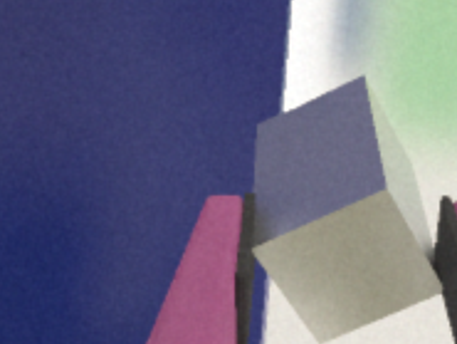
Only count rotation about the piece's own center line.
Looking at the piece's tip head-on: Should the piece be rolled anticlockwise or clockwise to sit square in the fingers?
anticlockwise
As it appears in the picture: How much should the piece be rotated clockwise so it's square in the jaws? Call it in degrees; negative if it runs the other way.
29.3
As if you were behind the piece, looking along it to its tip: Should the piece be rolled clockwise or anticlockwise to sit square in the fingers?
clockwise
